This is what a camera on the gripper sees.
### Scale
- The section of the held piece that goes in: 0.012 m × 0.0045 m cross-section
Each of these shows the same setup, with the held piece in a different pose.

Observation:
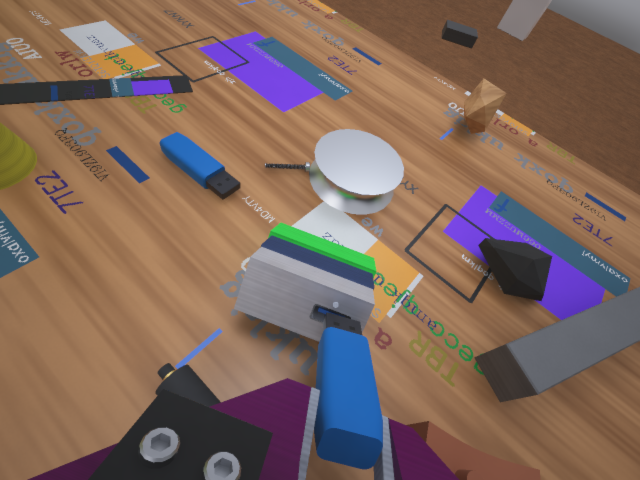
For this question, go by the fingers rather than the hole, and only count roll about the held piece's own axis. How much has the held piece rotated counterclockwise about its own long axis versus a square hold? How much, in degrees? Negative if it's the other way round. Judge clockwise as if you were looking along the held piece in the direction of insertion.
+3
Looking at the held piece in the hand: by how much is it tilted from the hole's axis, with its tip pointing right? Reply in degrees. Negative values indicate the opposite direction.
-5
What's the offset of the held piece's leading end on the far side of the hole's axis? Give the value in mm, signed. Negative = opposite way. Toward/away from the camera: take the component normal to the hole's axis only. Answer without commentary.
0
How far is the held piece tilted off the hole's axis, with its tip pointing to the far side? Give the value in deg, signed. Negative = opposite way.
-3
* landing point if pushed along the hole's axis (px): [341, 320]

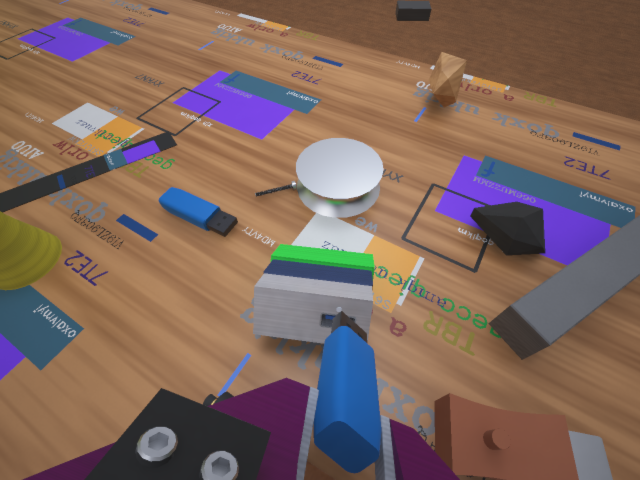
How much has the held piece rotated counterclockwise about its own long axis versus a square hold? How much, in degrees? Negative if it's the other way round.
-22
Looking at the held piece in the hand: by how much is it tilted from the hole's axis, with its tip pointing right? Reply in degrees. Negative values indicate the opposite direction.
-1
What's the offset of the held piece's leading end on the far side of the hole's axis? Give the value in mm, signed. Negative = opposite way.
-5
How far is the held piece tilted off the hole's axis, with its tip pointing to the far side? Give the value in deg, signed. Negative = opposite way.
0
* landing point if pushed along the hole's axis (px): [350, 310]

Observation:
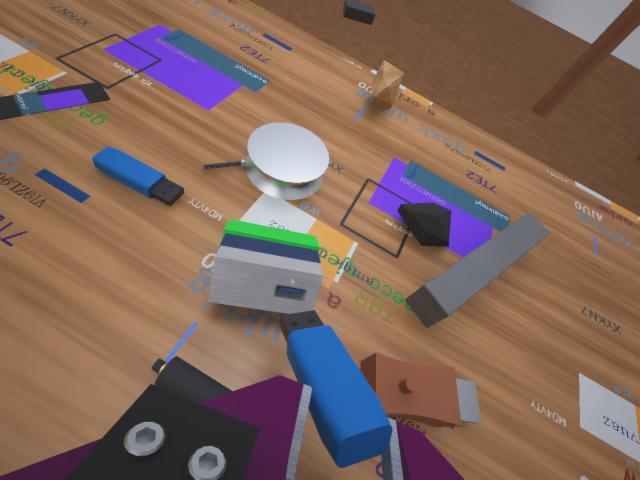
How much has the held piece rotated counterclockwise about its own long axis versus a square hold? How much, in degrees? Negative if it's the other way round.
+18
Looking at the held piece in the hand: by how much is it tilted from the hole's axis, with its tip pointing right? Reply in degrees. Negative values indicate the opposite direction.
-14
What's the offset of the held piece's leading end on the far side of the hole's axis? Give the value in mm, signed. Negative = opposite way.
-7
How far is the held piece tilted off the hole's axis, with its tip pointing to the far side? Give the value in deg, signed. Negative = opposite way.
-4
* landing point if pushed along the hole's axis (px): [293, 277]

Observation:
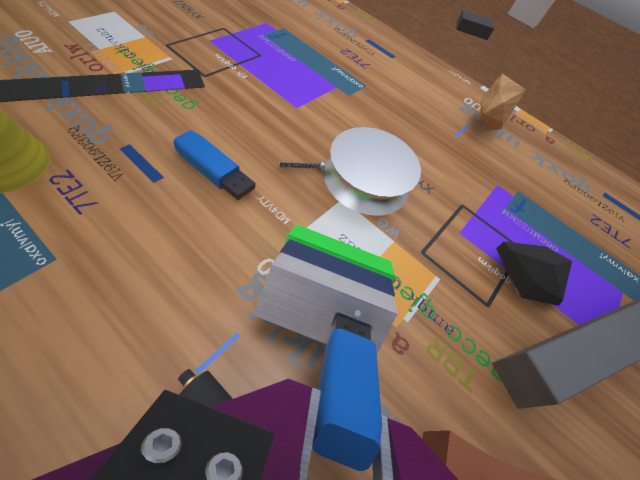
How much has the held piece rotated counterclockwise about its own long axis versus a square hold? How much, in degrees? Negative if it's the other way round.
0
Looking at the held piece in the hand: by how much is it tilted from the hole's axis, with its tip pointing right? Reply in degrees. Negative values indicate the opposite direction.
0
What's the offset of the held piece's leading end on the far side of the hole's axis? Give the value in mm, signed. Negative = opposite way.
0
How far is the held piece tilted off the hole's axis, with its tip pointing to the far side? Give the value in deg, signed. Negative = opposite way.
0
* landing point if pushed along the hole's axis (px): [351, 326]

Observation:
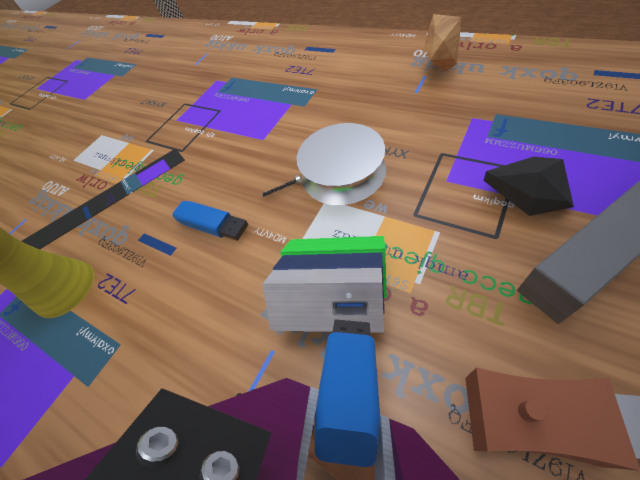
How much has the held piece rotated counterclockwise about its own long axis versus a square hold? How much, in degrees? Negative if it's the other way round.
+18
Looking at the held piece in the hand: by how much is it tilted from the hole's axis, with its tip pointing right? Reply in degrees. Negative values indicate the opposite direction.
-3
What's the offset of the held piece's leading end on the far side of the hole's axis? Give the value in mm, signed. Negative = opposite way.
0
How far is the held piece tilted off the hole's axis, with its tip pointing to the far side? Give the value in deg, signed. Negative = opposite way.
+3
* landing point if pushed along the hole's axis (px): [353, 309]
